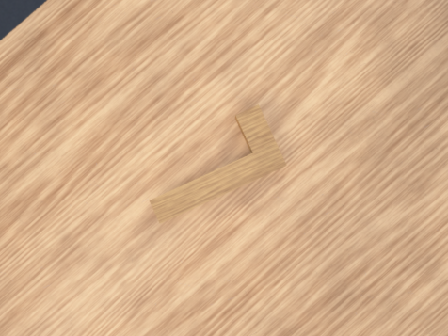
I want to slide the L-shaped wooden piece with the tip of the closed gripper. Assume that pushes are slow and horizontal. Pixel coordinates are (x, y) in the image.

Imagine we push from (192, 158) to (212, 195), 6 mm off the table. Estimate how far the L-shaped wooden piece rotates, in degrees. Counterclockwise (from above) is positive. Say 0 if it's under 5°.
23
